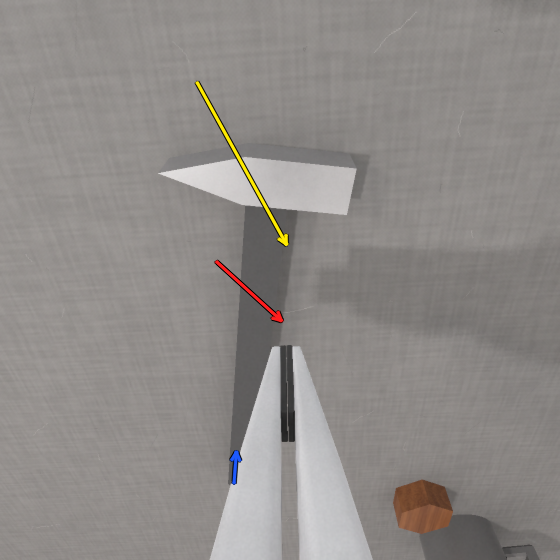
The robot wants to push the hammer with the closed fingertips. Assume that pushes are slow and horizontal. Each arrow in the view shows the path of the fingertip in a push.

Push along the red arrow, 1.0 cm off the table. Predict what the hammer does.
It slides, and turns counterclockwise by about 20° (seen from above).
